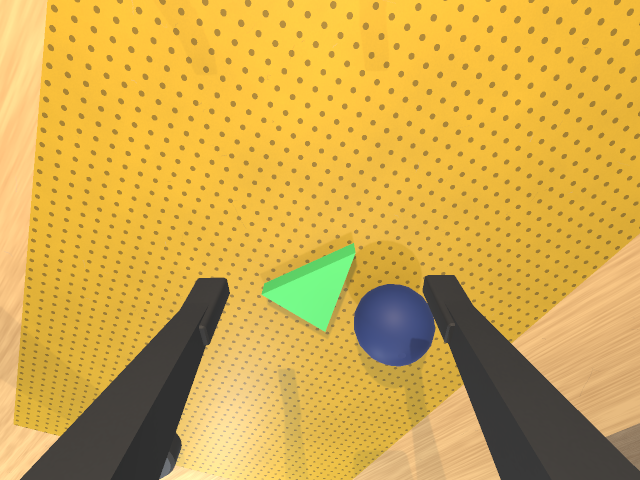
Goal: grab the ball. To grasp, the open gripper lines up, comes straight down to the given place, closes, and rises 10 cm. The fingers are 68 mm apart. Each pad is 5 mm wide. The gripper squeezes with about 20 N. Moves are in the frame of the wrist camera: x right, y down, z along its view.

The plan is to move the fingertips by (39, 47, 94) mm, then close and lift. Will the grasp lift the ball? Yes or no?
Yes

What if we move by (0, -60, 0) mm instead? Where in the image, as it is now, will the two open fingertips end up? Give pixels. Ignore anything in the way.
(228, 116) and (423, 112)

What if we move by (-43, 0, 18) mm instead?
(137, 279) and (303, 277)

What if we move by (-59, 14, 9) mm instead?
(80, 319) and (258, 317)

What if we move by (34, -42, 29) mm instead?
(323, 181) and (477, 178)
